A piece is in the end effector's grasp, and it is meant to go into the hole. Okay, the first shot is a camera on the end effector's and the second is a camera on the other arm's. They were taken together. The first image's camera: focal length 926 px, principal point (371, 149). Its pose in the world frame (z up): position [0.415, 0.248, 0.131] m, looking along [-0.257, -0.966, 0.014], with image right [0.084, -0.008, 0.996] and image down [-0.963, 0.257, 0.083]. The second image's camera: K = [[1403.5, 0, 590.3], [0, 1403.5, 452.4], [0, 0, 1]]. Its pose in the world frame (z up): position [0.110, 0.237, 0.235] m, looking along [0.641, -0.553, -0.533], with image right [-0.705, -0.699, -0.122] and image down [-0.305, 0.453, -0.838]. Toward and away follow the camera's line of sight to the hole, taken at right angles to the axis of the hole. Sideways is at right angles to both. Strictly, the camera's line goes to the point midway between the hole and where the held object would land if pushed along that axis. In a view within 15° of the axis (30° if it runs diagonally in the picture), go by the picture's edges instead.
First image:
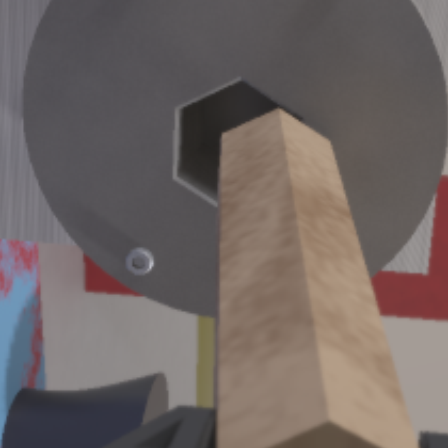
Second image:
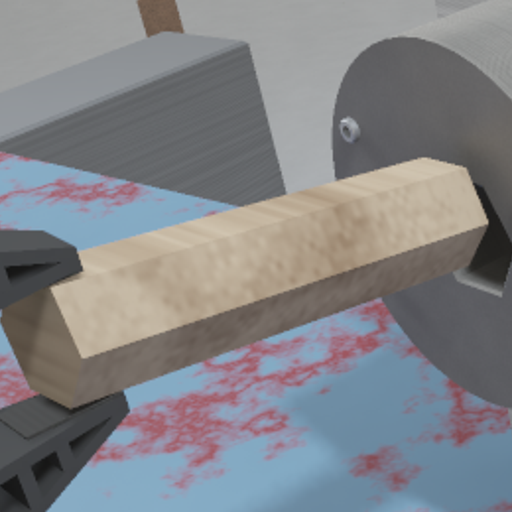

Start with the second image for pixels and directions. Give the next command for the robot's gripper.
Swing the piece's back end 6 degrees toward the bottom of the picture and 10 degrees away from the viewer, pivoting on its tip. Move the piece 7.2 mm toward the bottom of the picture and 5.3 mm away from the viewer. Then slide it straight in.
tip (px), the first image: (273, 166)
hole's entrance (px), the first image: (237, 148)
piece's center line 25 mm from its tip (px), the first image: (279, 216)
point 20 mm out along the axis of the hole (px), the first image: (223, 174)
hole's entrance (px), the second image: (469, 235)
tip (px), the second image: (446, 211)
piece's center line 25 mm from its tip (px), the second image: (365, 237)
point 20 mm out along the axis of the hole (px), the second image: (404, 267)
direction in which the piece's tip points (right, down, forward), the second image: [0.63, -0.34, 0.70]
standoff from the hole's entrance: 6.4 mm
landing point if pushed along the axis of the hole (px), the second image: (467, 201)
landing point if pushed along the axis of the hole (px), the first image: (276, 158)
